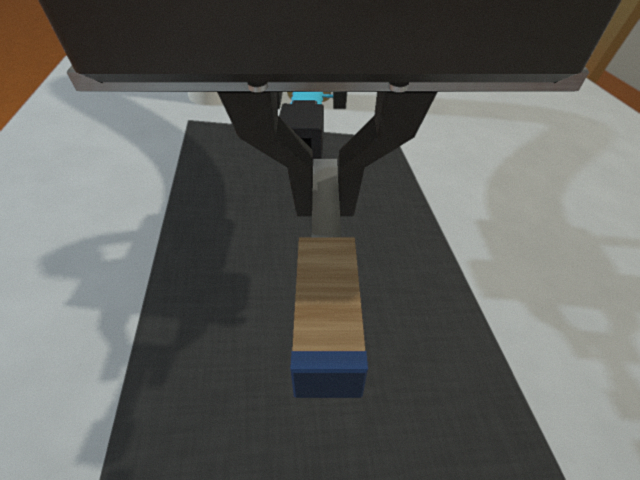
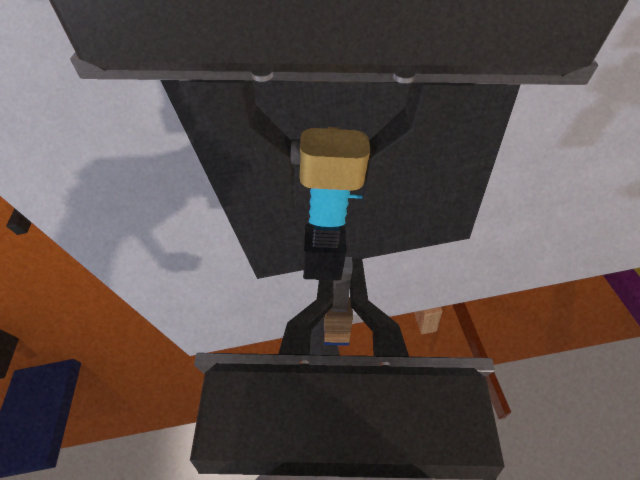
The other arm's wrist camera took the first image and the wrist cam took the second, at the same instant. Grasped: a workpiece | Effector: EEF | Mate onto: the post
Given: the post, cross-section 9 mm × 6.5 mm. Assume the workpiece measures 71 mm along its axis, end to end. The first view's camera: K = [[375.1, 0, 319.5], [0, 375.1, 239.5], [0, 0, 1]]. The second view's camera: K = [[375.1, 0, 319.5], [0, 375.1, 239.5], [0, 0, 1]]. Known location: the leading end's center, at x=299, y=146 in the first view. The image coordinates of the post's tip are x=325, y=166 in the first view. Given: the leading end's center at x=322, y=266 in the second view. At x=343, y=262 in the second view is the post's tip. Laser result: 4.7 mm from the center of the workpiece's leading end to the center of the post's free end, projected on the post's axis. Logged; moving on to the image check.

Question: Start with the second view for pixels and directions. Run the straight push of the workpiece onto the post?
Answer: No. Swing the workpiece's rear end 3 degrees left, pivoting on its leading end. Shift the workpiece 10 mm right and 6 mm away from the camera. Then guide it straight on.
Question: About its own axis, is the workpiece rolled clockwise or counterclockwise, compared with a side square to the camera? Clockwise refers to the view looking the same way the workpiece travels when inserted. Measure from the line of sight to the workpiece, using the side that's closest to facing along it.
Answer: counterclockwise
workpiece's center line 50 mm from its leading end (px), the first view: x=308, y=93
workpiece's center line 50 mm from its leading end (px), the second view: x=330, y=189
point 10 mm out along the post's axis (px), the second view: x=344, y=250
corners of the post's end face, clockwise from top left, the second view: x=333, y=256, x=352, y=257, x=352, y=268, x=334, y=267
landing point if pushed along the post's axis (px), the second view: x=322, y=272
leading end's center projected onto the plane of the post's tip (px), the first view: x=298, y=153
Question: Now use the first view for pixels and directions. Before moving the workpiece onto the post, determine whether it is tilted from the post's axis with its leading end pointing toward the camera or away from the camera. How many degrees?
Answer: toward, 1 degree
